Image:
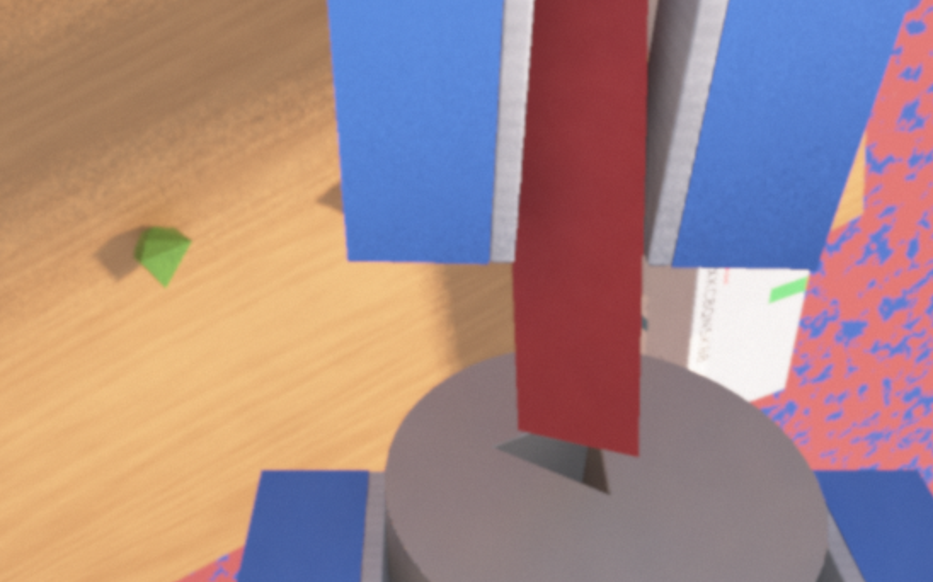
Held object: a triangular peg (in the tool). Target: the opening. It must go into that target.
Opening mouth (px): [565, 447]
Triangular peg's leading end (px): [592, 428]
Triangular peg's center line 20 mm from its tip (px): [592, 256]
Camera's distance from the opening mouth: 10.5 cm
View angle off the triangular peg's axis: 65 degrees
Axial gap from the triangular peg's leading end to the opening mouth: 7.4 mm
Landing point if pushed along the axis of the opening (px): [585, 474]
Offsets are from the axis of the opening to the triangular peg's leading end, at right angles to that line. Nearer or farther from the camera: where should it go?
farther
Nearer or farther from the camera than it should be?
nearer
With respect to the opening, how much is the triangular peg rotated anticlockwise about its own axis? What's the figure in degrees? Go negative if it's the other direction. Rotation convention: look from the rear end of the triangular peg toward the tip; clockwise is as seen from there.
-4
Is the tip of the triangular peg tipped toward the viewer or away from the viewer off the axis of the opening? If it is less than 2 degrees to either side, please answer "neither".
Toward
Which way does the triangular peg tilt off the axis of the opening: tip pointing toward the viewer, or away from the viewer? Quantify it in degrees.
Toward, 16 degrees
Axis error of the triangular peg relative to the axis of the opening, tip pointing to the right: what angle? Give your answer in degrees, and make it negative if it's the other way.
8
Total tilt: 18 degrees
